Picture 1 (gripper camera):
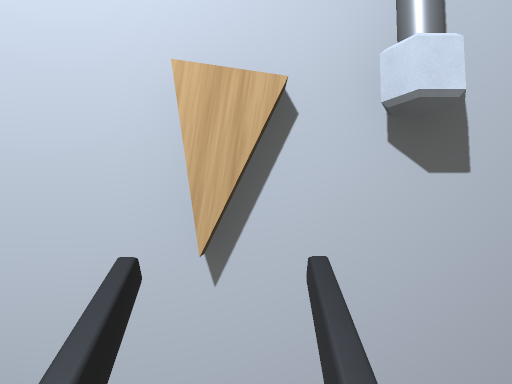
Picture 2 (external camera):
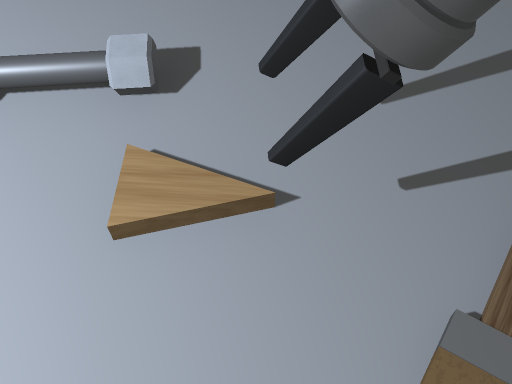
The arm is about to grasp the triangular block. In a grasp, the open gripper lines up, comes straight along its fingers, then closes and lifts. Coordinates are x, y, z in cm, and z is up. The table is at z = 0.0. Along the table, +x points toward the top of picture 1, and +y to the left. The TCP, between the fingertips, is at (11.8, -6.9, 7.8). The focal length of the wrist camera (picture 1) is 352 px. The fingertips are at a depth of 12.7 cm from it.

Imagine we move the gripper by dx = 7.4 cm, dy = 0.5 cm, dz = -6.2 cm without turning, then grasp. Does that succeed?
Yes

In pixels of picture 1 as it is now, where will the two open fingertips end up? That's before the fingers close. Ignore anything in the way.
(170, 118) and (279, 118)

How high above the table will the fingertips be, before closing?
1.5 cm
